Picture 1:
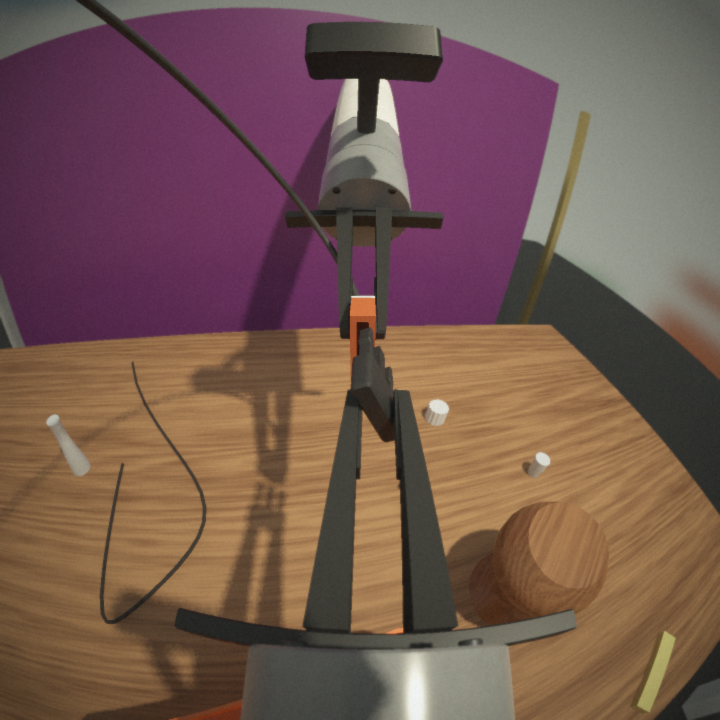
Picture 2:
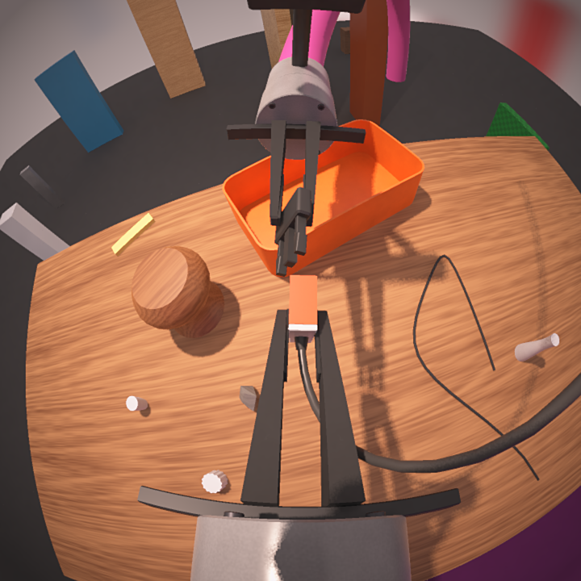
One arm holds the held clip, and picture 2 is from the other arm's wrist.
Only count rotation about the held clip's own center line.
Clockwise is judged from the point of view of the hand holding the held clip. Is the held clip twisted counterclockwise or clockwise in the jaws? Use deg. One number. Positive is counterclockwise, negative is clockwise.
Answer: 23
